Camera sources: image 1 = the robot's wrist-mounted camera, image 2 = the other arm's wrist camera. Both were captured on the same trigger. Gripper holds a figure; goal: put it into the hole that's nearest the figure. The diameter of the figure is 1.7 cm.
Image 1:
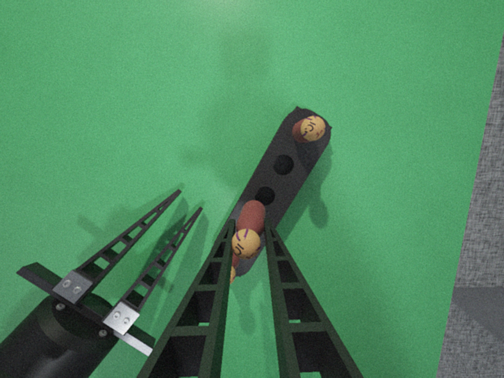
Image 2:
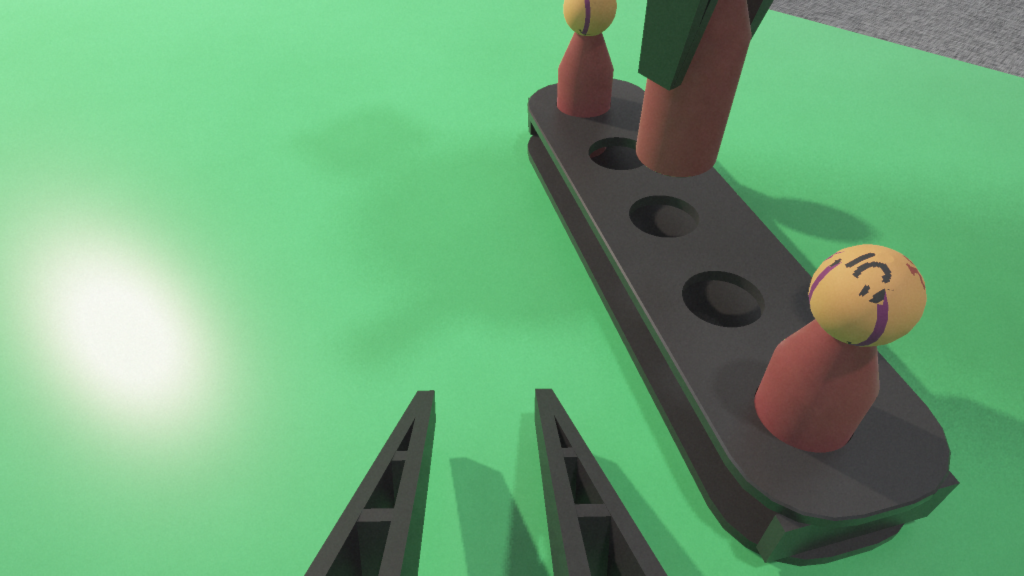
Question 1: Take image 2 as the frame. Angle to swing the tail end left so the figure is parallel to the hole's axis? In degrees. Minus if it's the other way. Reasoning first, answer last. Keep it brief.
Leading end at [675, 153]
20 mm back along its center line: [694, 67]
If it were straight, that would be at [692, 62]
The difference has a component of 2.8 px right
At about 5.41 px/mm, that's 2.8 / 5.41 = 0.5 mm
Its tail end leans asin(0.5 / 20) = 1° that way, so its leading end points left
=> +1
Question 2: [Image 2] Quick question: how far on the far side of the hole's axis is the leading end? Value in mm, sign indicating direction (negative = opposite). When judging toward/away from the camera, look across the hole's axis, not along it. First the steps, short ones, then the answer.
Image 2: leading end at [675, 153], hole at [663, 215]
Image 1: leading end at [253, 211], hole at [264, 196]
Let g be the gap along the axis, d the offset away from image 2's camera, and s the offset to the right in image 2
s ≈ 0.0 mm
In image 2 it looks 13.4 mm out along the axis: 0.8 g + 0.6 d = 13.4
In image 1 it looks -8.9 mm across the axis (right is positive): 0.91 d + 0.42 s = -8.9
Solving: g = 24.1 mm, d = -9.8 mm
=> -9.8
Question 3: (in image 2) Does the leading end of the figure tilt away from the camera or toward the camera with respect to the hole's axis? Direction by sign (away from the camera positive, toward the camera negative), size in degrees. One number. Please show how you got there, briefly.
Leading end at [675, 153]
20 mm back along its center line: [694, 67]
If it were straight, that would be at [692, 62]
The difference has a component of 3.7 px toward the camera
At about 2.29 px/mm, that's 3.7 / 2.29 = 1.6 mm
Its tail end leans asin(1.6 / 20) = 5° that way, so its leading end points away from the camera
=> +5
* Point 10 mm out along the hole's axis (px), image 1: [265, 199]
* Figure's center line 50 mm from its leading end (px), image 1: [244, 249]
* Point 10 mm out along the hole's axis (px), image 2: [670, 182]
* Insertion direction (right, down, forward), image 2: [0.03, 0.71, 0.70]
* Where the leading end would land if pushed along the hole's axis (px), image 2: [659, 239]
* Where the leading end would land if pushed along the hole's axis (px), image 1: [254, 202]
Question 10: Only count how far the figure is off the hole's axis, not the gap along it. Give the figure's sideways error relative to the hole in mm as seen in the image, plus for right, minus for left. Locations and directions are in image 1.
-8.5 mm
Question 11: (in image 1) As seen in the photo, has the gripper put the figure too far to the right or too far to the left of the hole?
It has put it too far to the left.
